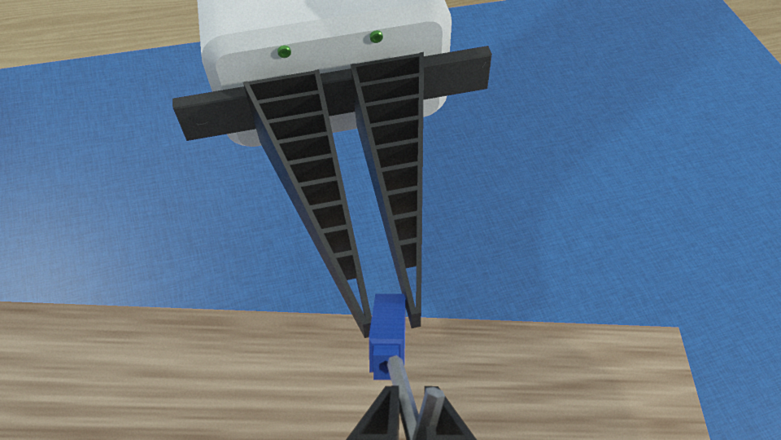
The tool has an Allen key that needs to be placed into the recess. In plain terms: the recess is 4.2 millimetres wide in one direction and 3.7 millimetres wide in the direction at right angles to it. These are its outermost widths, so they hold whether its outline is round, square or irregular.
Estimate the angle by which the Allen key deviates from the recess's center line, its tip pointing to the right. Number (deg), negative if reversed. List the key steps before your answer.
Tip at (394, 361)
30 mm back along its center line: (413, 430)
If it were straight, that would be at (391, 429)
The difference has a component of 22.5 px to the right
At about 4.82 px/mm, that's 22.5 / 4.82 = 4.7 mm
Its rear end leans asin(4.7 / 30) = 9° that way, so its tip points to the left
Final answer: -9
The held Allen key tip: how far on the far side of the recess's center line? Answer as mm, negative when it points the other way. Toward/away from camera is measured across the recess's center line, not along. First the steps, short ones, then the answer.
Tip at (394, 361), recess at (385, 367)
Gap along the axis ≈ 4.8 mm
Pushed straight in, it lands at (395, 353)
Its miss has a component of 15.3 px nearer to the camera
Scale that way ≈ 3.51 px/mm
Offset = 15.3 / 3.51 = 4.4 mm
Final answer: -4.4
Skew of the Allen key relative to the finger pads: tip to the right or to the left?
Left
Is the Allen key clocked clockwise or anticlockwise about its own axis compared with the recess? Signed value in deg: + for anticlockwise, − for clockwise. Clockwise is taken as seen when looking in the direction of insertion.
-14
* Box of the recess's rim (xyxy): [378, 360, 392, 374]
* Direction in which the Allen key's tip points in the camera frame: [-0.12, -0.27, 0.96]
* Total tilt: 9°
